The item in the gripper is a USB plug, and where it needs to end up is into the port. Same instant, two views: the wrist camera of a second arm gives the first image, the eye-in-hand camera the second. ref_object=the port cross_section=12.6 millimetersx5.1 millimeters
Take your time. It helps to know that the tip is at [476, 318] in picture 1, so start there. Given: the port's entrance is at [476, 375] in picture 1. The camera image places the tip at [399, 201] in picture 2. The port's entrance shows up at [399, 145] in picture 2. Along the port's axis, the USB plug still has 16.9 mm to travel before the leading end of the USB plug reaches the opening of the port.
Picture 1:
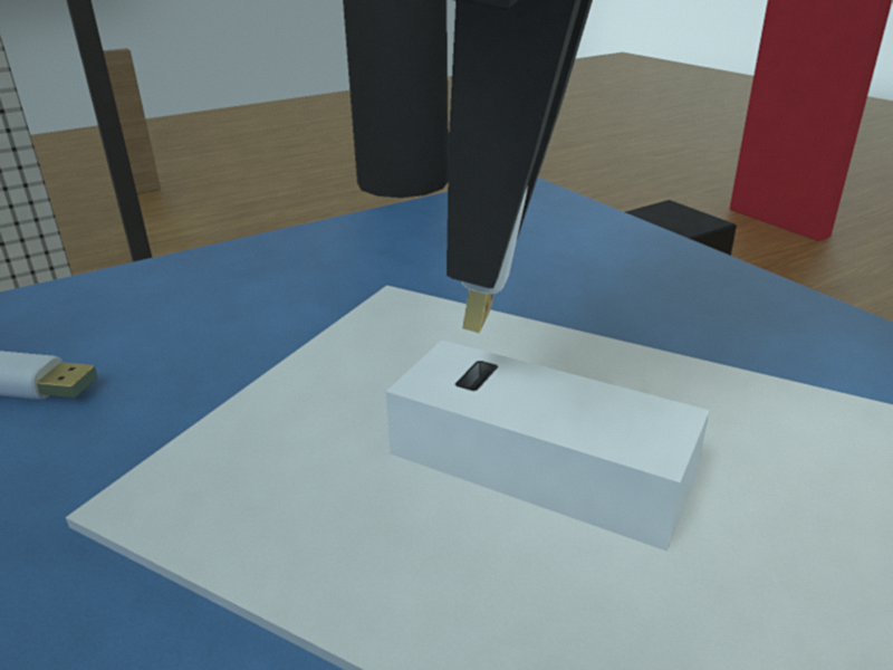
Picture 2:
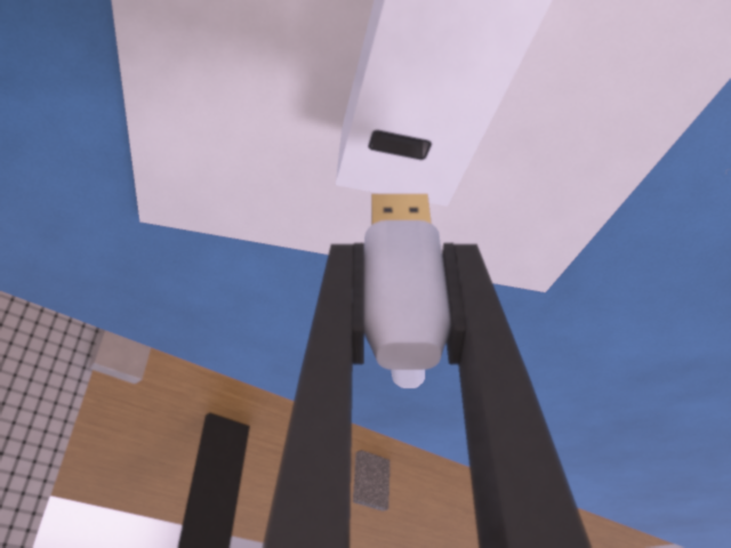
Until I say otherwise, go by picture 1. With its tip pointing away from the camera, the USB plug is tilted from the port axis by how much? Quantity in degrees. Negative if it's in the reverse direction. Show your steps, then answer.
If it were straight, the USB plug would be seen about 61° from end-on
It's seen about 56° from end-on
Its tail end leans 61 - 56 = 5° closer to the camera, so its tip points farther from the camera
So: +5
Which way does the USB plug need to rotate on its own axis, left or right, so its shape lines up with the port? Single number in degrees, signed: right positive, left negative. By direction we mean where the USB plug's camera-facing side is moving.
-13
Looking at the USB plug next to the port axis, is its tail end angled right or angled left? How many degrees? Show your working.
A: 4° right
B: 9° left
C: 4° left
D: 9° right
Tip at [476, 318]
10 mm back along its center line: [483, 284]
If it were straight, that would be at [476, 282]
The difference has a component of 6.3 px right
At about 4.15 px/mm, that's 6.3 / 4.15 = 1.5 mm
Its tail end leans asin(1.5 / 10) = 9° that way, so its tip points left
So: D
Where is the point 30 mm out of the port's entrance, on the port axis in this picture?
[477, 270]
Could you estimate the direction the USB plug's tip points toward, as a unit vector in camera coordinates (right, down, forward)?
[-0.13, 0.81, 0.58]
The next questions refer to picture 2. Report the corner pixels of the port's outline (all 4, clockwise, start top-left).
[375, 131], [429, 142], [423, 158], [370, 147]
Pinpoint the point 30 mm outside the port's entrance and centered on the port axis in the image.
[396, 250]
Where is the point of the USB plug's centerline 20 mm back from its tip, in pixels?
[403, 267]
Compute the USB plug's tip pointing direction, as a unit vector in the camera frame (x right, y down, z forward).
[0.00, -0.71, 0.70]
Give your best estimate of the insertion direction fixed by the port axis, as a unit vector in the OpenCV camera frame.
[0.05, -0.82, 0.57]
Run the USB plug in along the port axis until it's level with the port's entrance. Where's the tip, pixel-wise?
[401, 145]
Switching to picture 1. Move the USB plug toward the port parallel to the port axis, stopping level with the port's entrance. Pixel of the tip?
[476, 376]
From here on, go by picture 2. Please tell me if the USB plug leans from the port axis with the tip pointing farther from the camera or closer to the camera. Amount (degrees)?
10° farther
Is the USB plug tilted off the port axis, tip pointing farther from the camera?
yes
